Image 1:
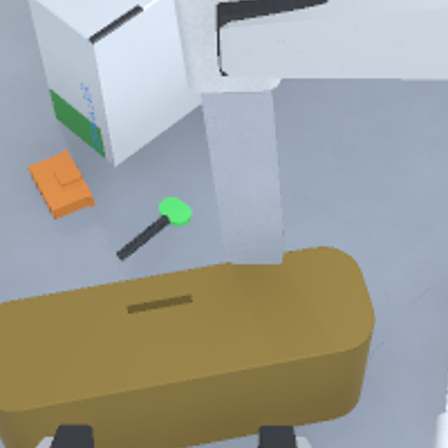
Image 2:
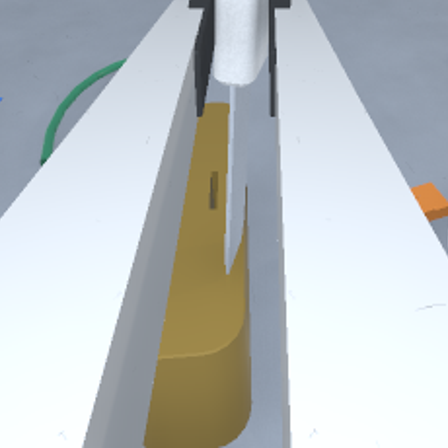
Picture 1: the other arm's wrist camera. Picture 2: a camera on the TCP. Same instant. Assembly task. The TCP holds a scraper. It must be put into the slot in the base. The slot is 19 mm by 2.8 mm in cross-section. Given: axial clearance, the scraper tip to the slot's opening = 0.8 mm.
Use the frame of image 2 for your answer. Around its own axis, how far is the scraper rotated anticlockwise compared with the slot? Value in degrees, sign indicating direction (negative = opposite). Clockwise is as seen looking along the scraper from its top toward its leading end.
-16
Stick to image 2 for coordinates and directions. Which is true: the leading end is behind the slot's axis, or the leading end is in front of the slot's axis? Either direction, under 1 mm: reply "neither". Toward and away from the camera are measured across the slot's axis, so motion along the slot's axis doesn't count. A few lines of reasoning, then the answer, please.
Image 2: leading end at [234, 256], slot at [213, 189]
Image 1: leading end at [256, 263], slot at [159, 304]
Let g be the gap along the axis, d the offset away from image 2's camera, and s the offset to the right in image 2
s ≈ 4.8 mm
In image 2 it looks -20.5 mm out along the axis: 0.74 g + 0.68 d - 0.01 s = -20.5
In image 1 it looks 30.1 mm across the axis (right is positive): -0.99 d - 0.14 s = 30.1
Solving: g = 0.9 mm, d = -31.1 mm
Answer: In front
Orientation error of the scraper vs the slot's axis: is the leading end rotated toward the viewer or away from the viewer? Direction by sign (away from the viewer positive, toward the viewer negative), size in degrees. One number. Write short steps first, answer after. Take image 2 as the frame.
If it were straight, the scraper would be seen about 41° from end-on
It's seen about 45° from end-on
Its top leans 45 - 41 = 4° away from the viewer, so its leading end points toward the viewer
Answer: -4
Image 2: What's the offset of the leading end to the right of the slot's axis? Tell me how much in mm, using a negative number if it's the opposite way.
+4.8
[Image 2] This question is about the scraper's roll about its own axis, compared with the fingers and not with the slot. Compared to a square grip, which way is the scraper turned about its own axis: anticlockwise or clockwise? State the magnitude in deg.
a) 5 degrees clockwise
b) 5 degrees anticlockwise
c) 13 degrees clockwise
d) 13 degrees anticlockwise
c
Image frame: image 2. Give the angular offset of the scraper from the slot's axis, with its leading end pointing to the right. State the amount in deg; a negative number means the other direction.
-5
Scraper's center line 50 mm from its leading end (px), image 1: [241, 132]
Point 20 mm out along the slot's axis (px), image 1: [153, 262]
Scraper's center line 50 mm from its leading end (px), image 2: [239, 119]
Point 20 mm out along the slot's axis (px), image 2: [209, 145]
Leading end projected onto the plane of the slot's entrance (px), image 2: [234, 258]
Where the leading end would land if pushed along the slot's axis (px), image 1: [256, 265]
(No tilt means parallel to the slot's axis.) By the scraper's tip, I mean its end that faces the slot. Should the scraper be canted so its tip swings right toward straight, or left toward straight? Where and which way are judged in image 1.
Left
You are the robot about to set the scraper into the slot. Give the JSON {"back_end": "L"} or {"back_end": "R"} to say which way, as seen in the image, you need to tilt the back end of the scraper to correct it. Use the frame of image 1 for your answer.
{"back_end": "R"}
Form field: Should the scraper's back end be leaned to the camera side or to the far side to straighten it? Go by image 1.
The back end should be leaned 5° to the camera side.
